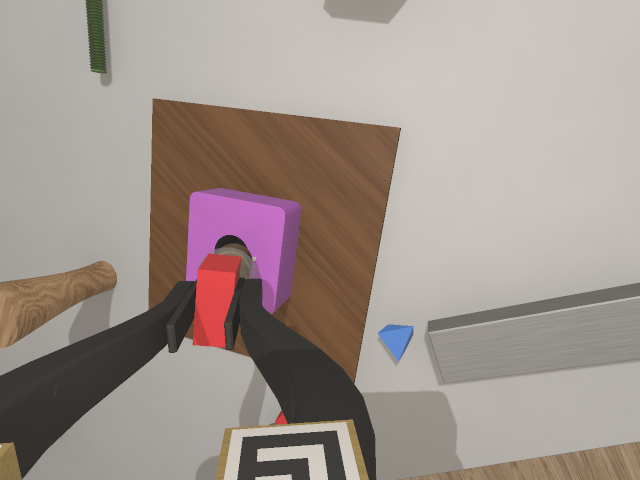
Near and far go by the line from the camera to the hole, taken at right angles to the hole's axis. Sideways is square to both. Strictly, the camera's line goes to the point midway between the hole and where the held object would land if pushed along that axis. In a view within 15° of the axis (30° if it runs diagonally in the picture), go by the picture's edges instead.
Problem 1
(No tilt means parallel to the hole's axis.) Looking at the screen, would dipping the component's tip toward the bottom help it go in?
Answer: Yes

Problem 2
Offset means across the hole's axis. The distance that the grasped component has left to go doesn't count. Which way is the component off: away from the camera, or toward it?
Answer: toward

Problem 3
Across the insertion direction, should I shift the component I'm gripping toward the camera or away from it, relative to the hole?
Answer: I should shift it away from the camera.

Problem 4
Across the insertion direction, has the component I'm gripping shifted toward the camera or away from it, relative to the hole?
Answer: It has shifted toward the camera.

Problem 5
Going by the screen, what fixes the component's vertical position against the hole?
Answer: Bring it higher

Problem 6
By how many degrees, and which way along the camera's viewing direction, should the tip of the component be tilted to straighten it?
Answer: 19° toward the camera

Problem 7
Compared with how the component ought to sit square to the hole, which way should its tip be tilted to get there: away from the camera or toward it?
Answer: Toward it

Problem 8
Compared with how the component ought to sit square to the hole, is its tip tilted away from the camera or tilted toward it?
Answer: Away from the camera
